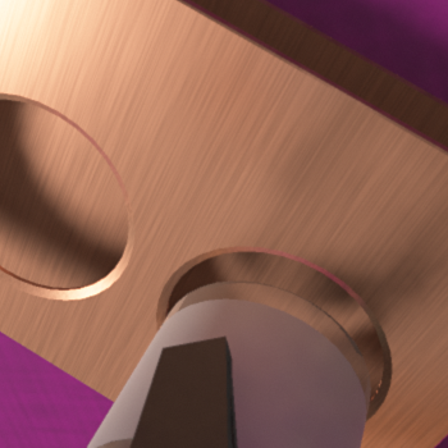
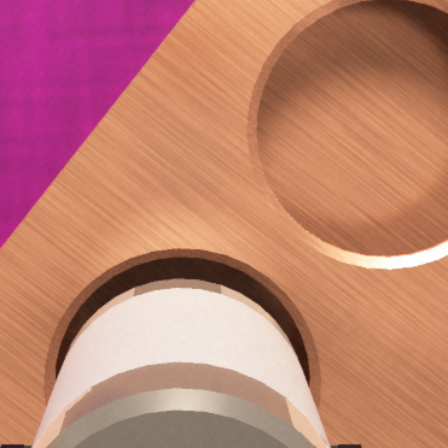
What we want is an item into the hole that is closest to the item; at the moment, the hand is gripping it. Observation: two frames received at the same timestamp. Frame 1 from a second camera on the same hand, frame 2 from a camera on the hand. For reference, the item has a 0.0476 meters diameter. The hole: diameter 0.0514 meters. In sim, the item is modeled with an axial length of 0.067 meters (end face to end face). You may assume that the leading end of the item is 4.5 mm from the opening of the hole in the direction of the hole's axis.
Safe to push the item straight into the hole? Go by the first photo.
Yes. It's lined up and straight, so slide it straight in.
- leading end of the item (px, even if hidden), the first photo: [264, 363]
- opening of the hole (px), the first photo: [268, 349]
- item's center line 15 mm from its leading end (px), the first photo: [244, 414]
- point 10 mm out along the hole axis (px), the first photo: [255, 380]
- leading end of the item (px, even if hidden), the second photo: [181, 395]
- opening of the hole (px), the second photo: [182, 384]
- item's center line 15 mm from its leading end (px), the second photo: [181, 431]
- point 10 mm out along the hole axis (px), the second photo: [182, 406]
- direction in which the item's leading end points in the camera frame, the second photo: [0.00, -0.07, 1.00]
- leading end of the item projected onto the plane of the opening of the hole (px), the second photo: [181, 386]
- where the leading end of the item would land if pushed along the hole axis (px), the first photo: [269, 350]
